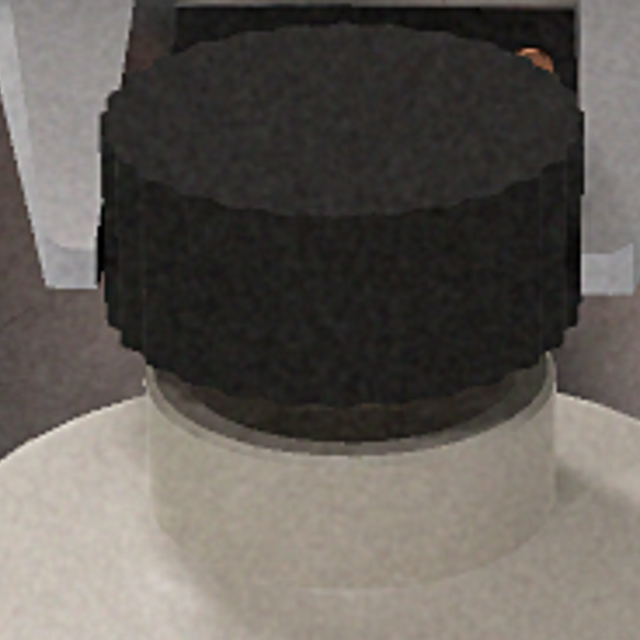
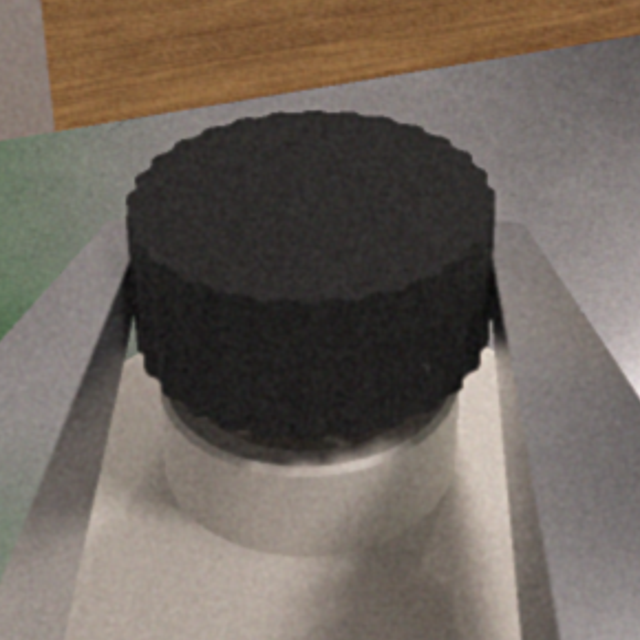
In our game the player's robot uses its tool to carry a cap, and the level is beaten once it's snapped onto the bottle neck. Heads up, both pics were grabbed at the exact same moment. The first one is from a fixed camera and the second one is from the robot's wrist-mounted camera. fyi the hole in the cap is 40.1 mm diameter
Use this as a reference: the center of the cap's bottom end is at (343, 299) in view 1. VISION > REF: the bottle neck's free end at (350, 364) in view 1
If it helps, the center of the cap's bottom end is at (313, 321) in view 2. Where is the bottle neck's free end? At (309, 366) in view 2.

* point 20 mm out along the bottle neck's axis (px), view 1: (348, 169)
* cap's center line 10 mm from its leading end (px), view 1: (342, 201)
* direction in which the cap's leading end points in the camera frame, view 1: [0.01, 0.93, 0.38]
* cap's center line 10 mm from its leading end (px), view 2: (312, 255)
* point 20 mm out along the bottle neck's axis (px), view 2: (307, 234)
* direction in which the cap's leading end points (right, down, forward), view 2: [0.00, 0.90, 0.43]
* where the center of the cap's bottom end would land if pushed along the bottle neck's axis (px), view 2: (314, 365)
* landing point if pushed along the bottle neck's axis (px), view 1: (343, 365)
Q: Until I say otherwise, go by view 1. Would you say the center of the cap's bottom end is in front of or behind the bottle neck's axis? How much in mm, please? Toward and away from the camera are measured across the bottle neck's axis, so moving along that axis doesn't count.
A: 0 mm
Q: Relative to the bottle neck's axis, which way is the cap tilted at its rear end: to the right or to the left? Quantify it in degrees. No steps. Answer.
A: 0 deg
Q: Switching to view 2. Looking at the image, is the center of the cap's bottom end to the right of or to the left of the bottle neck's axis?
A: right
